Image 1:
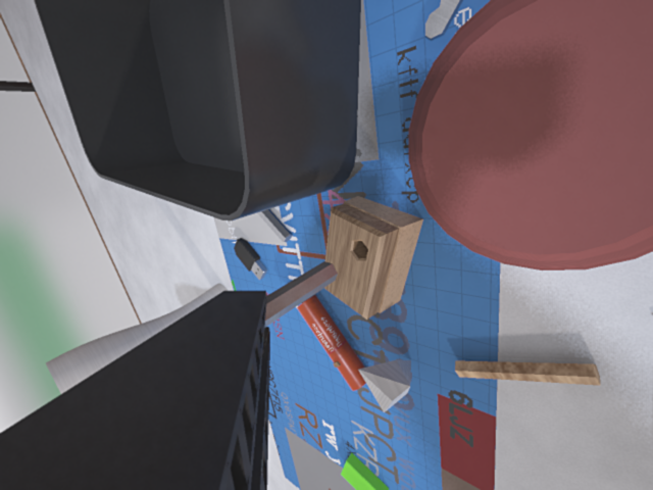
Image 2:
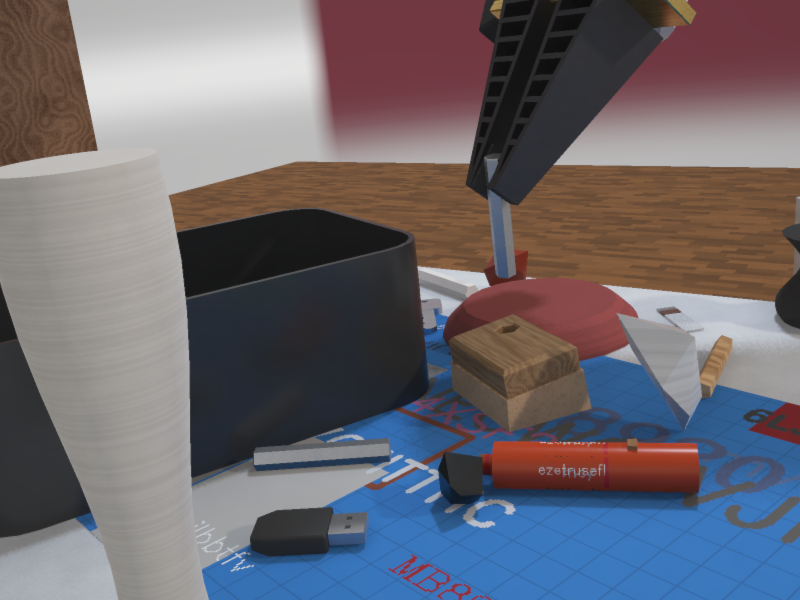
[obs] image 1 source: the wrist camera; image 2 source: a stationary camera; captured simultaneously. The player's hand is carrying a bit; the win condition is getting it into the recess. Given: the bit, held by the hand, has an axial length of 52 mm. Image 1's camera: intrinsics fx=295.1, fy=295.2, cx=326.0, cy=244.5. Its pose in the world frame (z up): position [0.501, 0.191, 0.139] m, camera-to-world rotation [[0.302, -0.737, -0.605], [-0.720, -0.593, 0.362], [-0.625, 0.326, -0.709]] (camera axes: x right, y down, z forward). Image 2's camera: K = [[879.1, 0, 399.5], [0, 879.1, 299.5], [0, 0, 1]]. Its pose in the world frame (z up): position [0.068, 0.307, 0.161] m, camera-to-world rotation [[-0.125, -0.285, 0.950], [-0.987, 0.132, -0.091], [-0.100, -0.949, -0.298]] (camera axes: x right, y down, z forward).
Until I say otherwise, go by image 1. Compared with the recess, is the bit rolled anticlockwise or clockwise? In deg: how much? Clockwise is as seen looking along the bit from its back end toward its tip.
Clockwise, 15°

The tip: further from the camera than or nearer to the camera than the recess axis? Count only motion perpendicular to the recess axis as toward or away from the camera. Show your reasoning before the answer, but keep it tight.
Image 1: tip at (330, 270), recess at (359, 250)
Image 2: tip at (505, 274), recess at (507, 328)
Let g be the gap along the axis, d the offset away from image 1's camera, and s the offset downward in image 1
s ≈ 2.8 mm
In image 1 it looks 13.9 mm out along the axis: 0.71 g + 0.71 d - 0.01 s = 13.9
In image 2 it looks 22.3 mm out along the axis: 0.92 g - 0.37 d - 0.13 s = 22.3
Solving: g = 23.2 mm, d = -3.6 mm
Answer: Nearer

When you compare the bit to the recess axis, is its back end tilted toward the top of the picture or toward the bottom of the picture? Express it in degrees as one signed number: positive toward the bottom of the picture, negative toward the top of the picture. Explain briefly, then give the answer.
Tip at (330, 270)
30 mm back along its center line: (271, 307)
If it were straight, that would be at (269, 298)
The difference has a component of 9.4 px toward the bottom of the picture
At about 2.89 px/mm, that's 9.4 / 2.89 = 3.3 mm
Its back end leans asin(3.3 / 30) = 6° that way, so its tip points toward the top of the picture
Answer: 6

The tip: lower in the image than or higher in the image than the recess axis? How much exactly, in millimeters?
Lower, 2.8 mm
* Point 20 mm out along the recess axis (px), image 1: (328, 263)
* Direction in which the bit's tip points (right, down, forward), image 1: [0.70, -0.39, 0.60]
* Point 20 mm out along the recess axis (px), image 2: (498, 285)
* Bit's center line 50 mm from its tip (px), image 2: (495, 161)
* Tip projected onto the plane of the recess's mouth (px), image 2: (515, 324)
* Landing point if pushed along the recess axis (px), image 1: (366, 253)
